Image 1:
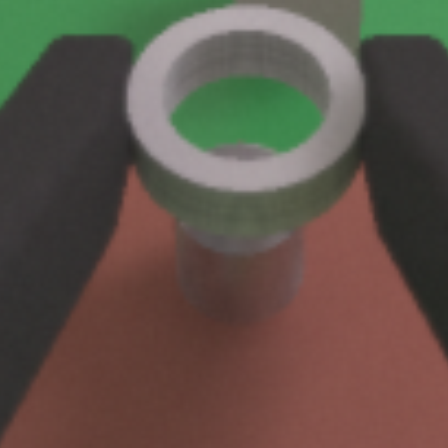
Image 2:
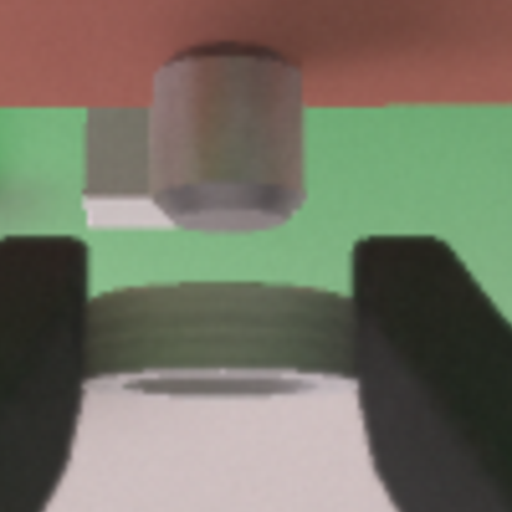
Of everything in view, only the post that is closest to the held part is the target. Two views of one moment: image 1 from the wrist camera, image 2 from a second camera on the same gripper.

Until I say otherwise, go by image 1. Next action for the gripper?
It's lined up and straight, so push it straight on.
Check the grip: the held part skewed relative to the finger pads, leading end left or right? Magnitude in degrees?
0 degrees
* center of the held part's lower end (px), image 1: (246,138)
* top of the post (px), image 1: (239,183)
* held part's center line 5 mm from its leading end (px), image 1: (246,104)
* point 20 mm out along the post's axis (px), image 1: (238,50)
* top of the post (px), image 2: (228,221)
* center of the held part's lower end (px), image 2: (220,304)
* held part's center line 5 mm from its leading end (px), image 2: (220,363)
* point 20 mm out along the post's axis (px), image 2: (229,456)
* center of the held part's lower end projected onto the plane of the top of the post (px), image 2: (220,221)
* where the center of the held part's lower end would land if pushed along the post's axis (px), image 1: (246,185)
